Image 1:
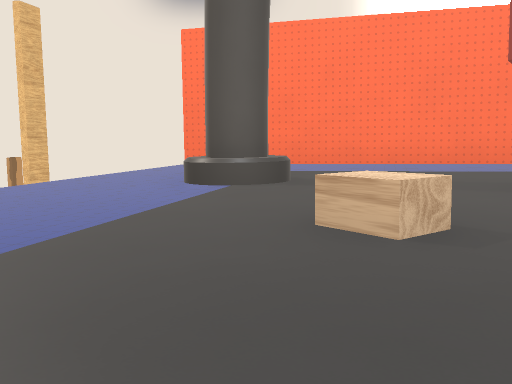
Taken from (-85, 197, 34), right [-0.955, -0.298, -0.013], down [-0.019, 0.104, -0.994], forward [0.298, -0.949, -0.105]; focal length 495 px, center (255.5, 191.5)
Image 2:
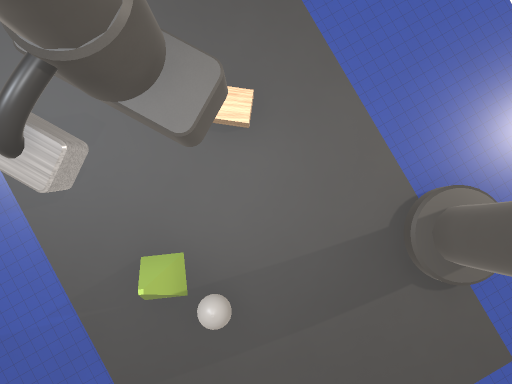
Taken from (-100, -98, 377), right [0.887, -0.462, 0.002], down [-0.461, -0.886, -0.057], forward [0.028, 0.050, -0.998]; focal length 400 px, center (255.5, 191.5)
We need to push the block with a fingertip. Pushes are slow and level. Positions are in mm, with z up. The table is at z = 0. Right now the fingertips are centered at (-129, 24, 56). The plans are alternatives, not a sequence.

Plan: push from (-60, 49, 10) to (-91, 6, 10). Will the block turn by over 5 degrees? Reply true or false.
true

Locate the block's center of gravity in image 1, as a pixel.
(380, 200)

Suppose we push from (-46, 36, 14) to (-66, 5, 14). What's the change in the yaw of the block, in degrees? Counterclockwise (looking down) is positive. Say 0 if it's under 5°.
-21

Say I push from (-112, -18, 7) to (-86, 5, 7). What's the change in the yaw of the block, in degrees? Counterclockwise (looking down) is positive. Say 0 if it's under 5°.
-30

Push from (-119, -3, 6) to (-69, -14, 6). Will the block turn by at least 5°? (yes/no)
yes

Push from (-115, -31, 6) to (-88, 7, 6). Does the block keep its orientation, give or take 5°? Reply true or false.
false

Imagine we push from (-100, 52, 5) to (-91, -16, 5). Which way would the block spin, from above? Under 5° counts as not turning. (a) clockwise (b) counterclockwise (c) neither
b

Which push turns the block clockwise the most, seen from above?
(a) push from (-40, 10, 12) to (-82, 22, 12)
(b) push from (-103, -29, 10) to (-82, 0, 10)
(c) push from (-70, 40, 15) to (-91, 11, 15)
(b)
